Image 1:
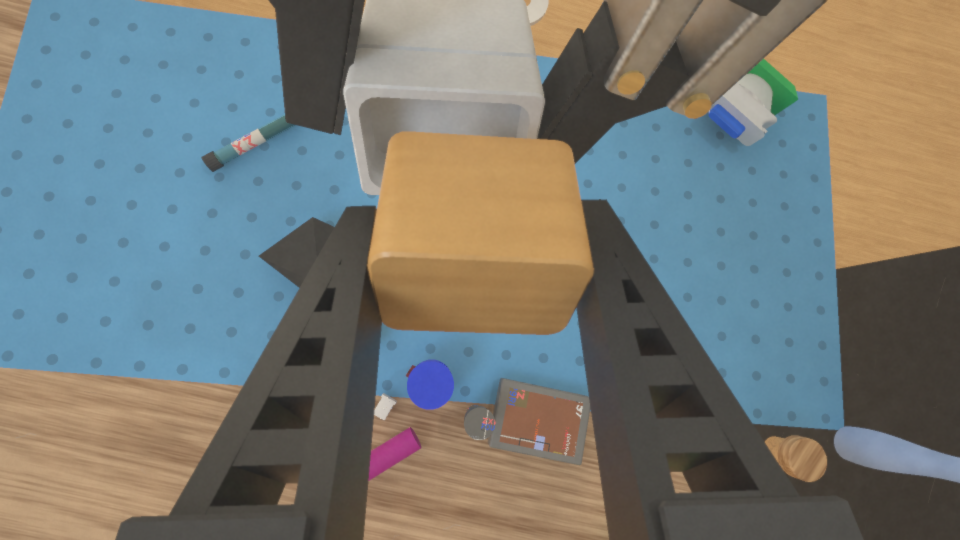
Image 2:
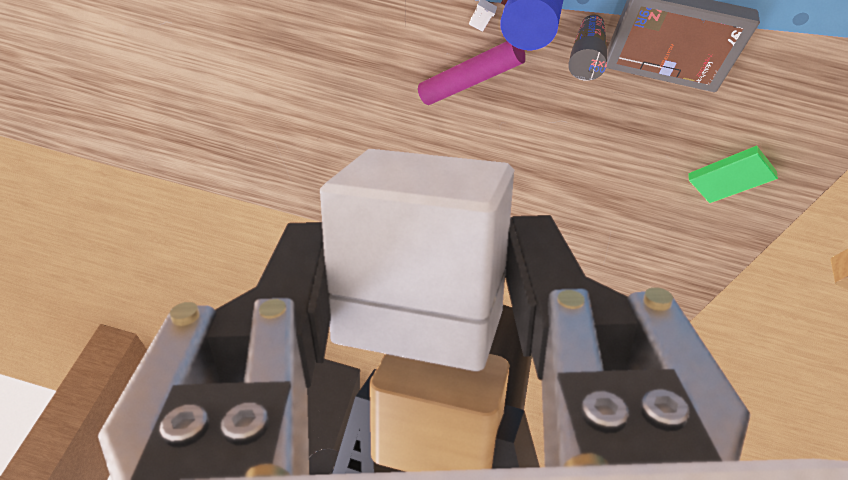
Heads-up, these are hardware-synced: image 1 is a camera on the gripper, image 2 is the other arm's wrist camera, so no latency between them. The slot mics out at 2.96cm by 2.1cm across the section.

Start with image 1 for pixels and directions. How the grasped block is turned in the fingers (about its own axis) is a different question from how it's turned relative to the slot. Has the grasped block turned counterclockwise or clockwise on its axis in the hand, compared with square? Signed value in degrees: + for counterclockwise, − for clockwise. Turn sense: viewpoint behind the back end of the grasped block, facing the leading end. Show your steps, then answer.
Across its leading end, its midline runs from (394, 178) to (559, 187)
Square in the fingers, that would run from (395, 183) to (560, 182)
So it's rolled about 5° clockwise
Answer: -5
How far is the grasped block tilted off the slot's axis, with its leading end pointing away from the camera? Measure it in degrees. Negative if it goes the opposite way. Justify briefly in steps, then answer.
Leading end at (478, 182)
20 mm back along its center line: (478, 281)
If it were straight, that would be at (482, 279)
The difference has a component of 1.4 px away from the camera
At about 3.92 px/mm, that's 1.4 / 3.92 = 0.4 mm
Its back end leans asin(0.4 / 20) = 1° that way, so its leading end points towards the camera
Answer: -1
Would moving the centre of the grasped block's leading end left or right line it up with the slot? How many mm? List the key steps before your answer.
Leading end at (478, 182), slot at (445, 150)
Gap along the axis ≈ 10.3 mm
Pushed straight in, it lands at (476, 143)
Its miss has a component of 31.5 px right
Scale that way ≈ 5.41 px/mm
Offset = 31.5 / 5.41 = 5.8 mm
Answer: left, 5.8 mm
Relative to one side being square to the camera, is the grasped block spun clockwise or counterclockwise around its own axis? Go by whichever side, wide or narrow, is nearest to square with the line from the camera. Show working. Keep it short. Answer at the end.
Across its leading end, its midline runs from (394, 178) to (559, 187)
Square to the camera, that would run from (395, 182) to (560, 183)
So it's rolled about 4° clockwise
Answer: clockwise
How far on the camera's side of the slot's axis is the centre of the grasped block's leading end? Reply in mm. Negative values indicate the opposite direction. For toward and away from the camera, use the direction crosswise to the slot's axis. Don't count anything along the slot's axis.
1.7
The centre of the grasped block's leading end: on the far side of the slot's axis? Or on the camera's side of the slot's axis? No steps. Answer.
camera's side
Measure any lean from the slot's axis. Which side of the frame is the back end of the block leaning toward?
Left
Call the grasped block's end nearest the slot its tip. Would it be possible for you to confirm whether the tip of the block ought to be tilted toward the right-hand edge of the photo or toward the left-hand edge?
It ought to be tilted toward the left-hand edge.
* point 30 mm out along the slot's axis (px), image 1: (441, 284)
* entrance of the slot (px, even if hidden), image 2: (420, 324)
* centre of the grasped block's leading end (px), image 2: (441, 371)
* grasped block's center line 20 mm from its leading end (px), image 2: (437, 435)
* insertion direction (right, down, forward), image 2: [0.01, -0.90, -0.44]
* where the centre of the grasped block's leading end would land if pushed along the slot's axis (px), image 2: (442, 334)
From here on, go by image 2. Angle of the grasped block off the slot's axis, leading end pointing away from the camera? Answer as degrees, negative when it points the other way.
-1
